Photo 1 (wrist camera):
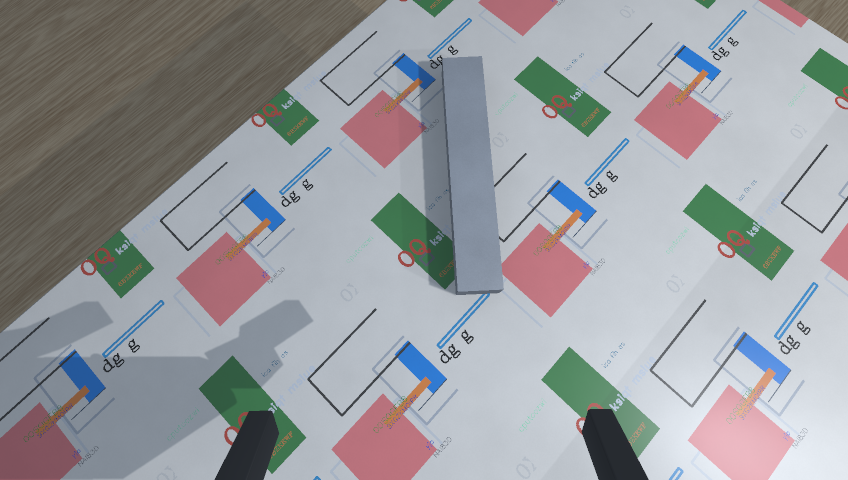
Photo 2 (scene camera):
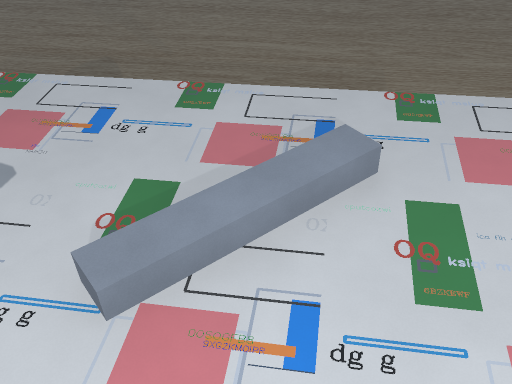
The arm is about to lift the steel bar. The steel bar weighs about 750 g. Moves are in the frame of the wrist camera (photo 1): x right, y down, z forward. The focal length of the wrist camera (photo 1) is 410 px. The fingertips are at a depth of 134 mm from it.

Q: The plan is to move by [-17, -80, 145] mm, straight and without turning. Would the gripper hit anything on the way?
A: Yes.

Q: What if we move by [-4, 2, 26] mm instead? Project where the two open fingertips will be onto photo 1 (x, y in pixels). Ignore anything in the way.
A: [290, 398] and [548, 397]

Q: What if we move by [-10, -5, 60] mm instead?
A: [300, 355] and [513, 353]

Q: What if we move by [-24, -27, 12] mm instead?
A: [221, 333] and [503, 331]

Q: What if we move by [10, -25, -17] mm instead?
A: [289, 363] and [642, 361]
